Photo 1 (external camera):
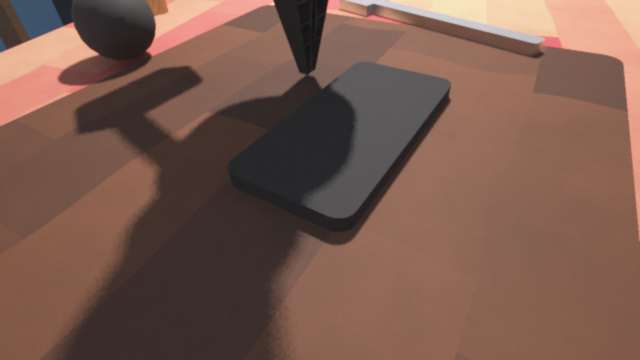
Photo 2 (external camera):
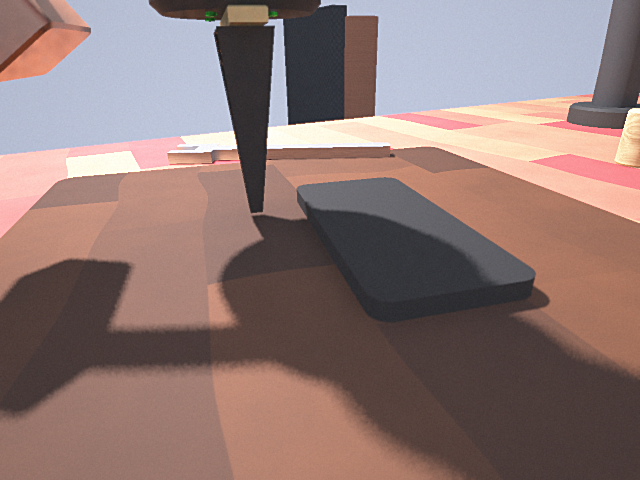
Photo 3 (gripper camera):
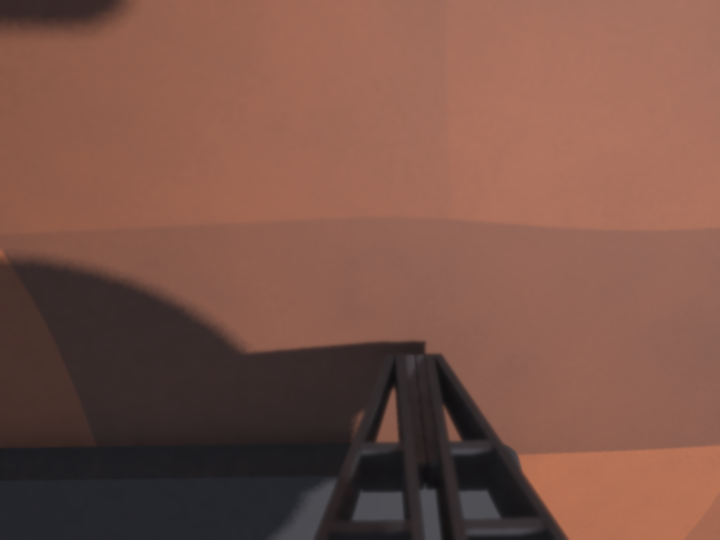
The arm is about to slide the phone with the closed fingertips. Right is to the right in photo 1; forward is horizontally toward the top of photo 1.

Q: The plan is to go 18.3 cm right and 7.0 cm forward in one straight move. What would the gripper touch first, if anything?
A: The wrench
